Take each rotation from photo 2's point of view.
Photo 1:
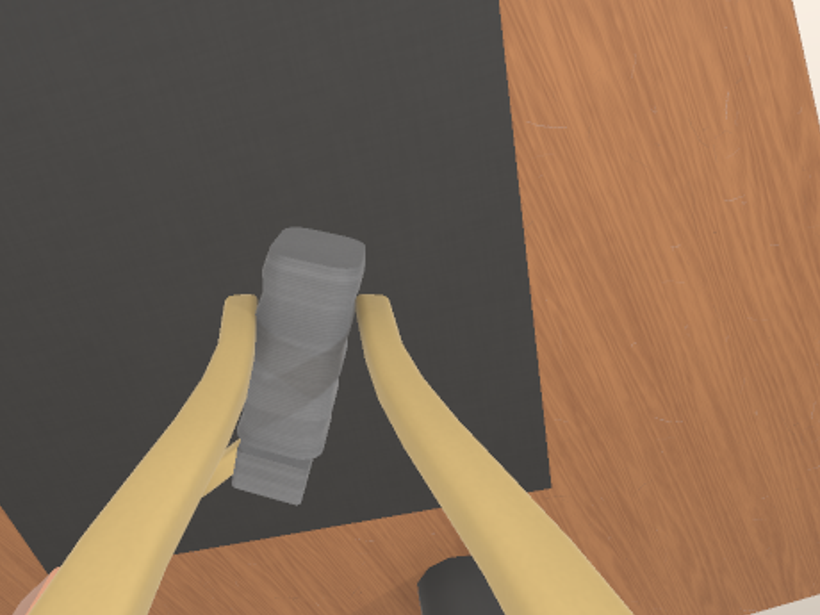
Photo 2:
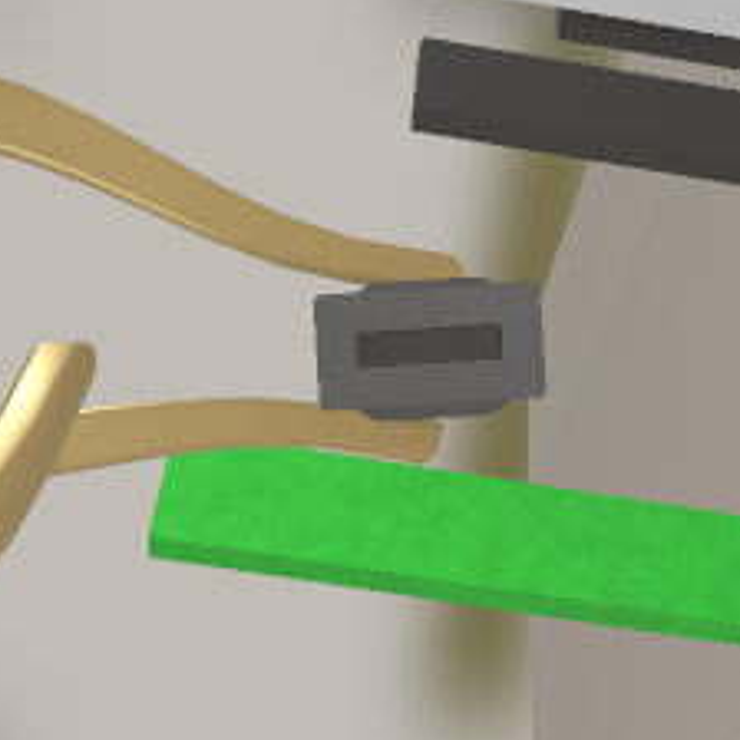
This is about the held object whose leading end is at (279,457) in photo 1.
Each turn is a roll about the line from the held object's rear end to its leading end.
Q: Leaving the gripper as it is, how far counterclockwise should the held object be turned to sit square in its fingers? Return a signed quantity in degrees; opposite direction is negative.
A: -12
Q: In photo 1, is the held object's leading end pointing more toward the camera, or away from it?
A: away
